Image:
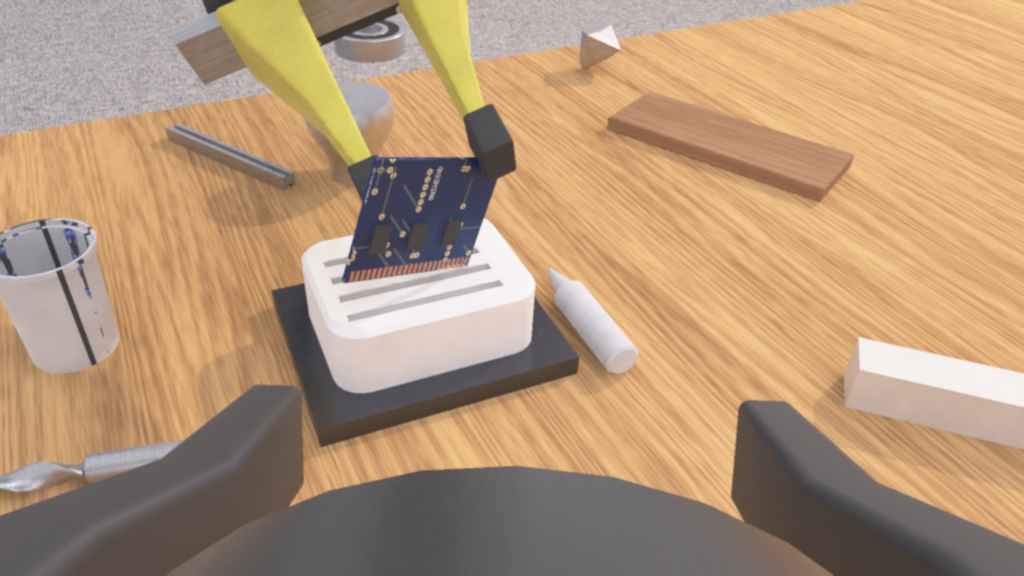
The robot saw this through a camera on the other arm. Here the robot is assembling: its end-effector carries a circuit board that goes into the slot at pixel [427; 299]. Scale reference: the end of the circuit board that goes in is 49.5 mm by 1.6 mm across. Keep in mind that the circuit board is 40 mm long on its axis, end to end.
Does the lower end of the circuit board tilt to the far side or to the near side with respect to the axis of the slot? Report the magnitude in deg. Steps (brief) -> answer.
If it were straight, the circuit board would be seen about 54° from end-on
It's seen about 62° from end-on
Its rear end leans 62 - 54 = 8° to the far side, so its lower end points to the near side
So: 8° to the near side
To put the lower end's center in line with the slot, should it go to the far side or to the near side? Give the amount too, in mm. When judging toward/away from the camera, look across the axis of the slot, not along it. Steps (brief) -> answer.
Lower end at (408, 273), slot at (427, 299)
Gap along the axis ≈ 8.5 mm
Pushed straight in, it lands at (409, 294)
Its miss has a component of 5.3 px to the far side
Scale that way ≈ 1.92 px/mm
Offset = 5.3 / 1.92 = 2.8 mm
So: 2.8 mm to the near side
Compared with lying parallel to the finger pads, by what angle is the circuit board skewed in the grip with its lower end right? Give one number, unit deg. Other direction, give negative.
-37
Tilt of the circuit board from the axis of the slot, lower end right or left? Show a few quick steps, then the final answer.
Lower end at (408, 273)
30 mm back along its center line: (435, 188)
If it were straight, that would be at (404, 190)
The difference has a component of 30.5 px right
At about 3.42 px/mm, that's 30.5 / 3.42 = 8.9 mm
Its rear end leans asin(8.9 / 30) = 17° that way, so its lower end points left
So: left
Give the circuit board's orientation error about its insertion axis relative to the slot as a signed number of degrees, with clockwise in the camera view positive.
-18°
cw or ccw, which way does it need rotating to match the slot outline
cw
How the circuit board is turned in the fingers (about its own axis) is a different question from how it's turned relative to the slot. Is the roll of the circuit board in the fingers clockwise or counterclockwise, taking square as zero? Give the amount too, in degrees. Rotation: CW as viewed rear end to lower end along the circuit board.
23° counterclockwise
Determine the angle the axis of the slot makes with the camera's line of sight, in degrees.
52
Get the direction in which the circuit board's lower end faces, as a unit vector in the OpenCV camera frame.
[-0.32, 0.84, 0.45]
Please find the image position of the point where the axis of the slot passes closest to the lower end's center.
(426, 277)
